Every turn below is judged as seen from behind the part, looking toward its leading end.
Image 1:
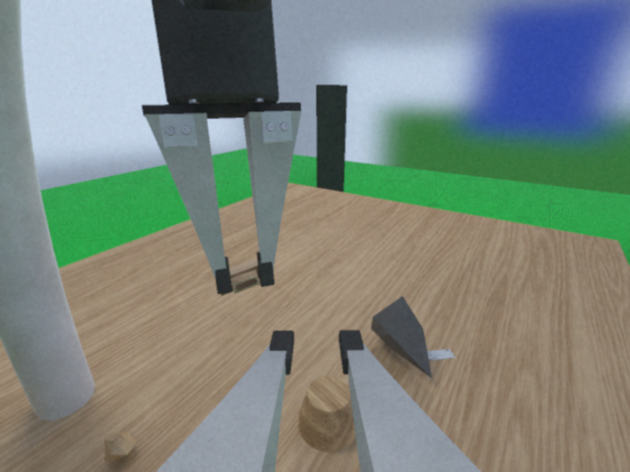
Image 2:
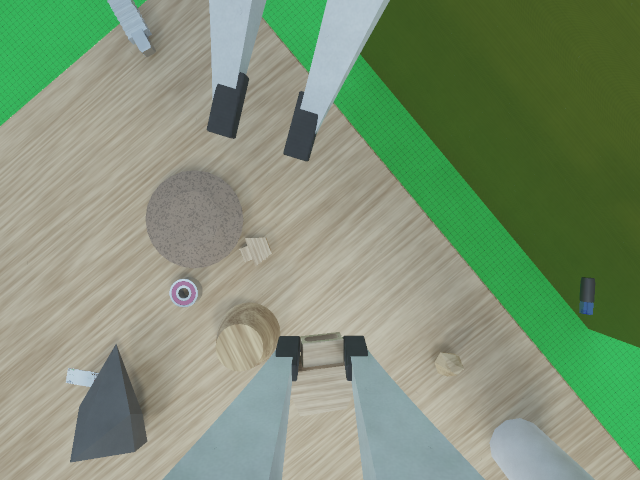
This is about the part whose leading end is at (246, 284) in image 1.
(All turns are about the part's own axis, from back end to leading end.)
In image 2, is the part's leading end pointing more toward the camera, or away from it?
Toward
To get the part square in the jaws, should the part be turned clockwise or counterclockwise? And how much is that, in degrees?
Counterclockwise, 12.4°
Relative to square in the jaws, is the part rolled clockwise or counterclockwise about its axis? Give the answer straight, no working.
Clockwise
